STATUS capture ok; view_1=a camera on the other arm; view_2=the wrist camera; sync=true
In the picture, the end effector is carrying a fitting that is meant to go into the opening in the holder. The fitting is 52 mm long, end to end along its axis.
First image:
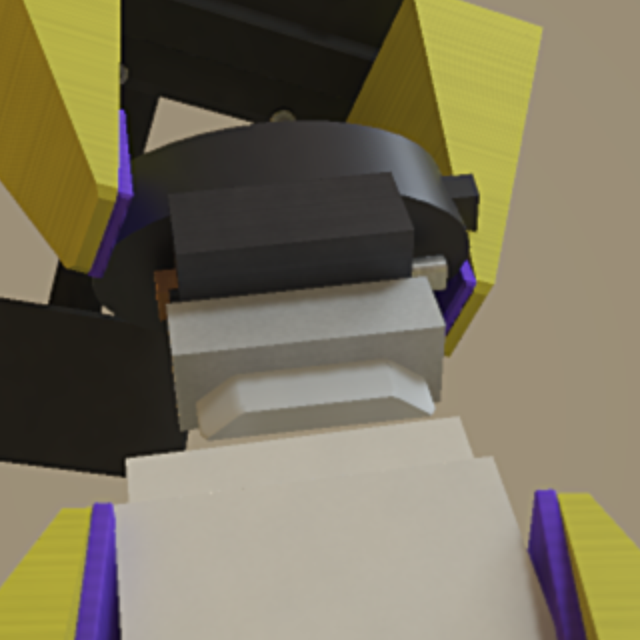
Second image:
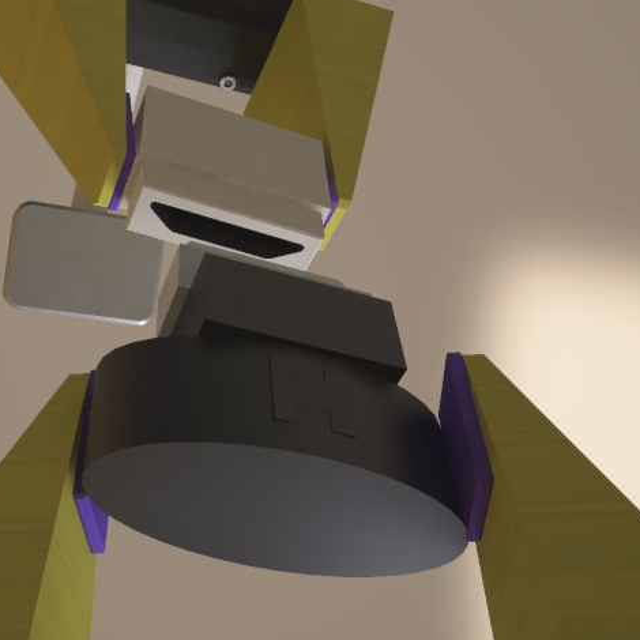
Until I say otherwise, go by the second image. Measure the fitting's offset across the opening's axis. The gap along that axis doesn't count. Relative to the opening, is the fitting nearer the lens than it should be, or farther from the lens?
Nearer
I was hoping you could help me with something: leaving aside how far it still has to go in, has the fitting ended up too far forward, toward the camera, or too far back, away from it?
forward
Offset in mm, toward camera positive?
3.3 mm
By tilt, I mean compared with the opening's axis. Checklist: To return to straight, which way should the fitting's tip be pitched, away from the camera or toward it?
The tip should be pitched 2° toward the camera.
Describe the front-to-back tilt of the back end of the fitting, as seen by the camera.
Leaning toward the camera
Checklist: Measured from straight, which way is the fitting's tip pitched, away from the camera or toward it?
The tip is pitched 2° away from the camera.
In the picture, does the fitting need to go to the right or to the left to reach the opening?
It needs to go to the left.
